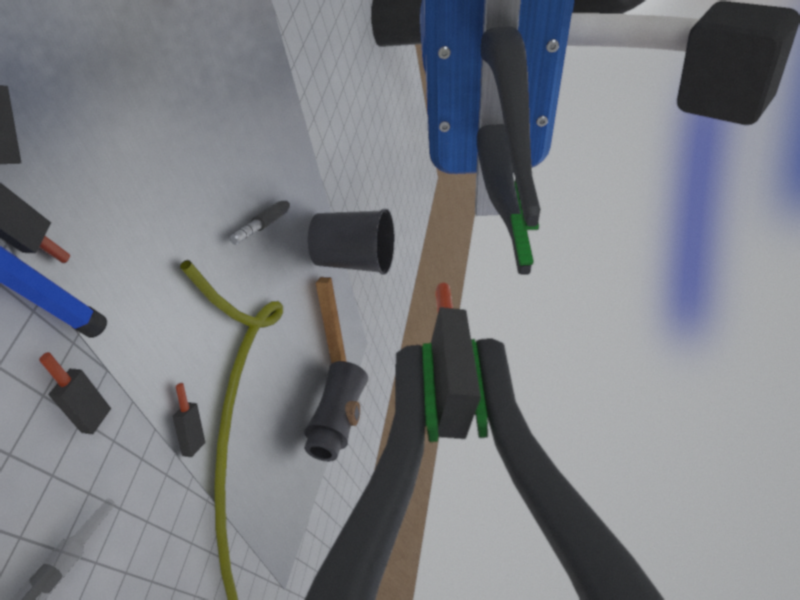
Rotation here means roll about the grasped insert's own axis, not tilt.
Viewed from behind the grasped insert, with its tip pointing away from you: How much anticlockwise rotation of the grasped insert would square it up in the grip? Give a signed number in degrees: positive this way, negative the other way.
15
